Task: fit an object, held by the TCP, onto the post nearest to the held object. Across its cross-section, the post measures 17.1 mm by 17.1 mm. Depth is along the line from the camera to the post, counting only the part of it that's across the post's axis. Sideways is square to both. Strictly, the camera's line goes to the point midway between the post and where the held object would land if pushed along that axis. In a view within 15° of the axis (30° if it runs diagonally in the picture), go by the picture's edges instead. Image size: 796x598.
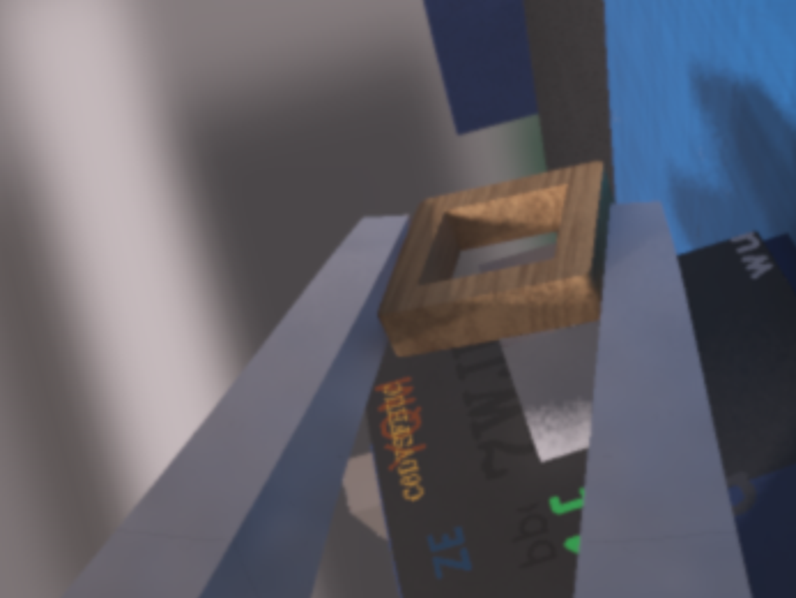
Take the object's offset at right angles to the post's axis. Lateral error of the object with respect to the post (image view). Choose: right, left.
Left
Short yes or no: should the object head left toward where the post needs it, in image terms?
No
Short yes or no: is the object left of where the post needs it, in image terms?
Yes
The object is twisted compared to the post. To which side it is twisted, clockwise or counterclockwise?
Clockwise
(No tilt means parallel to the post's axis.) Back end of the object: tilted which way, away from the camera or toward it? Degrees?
Away from the camera, 13.8°
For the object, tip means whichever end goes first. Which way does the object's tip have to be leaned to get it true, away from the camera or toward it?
Away
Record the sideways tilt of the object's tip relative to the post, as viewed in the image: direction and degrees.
Right, 5.5°
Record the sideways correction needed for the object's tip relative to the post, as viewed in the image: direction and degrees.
Left, 5.5°
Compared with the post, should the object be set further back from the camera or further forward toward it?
Further back
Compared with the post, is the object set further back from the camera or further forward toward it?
Further forward
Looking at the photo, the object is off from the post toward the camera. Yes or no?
Yes
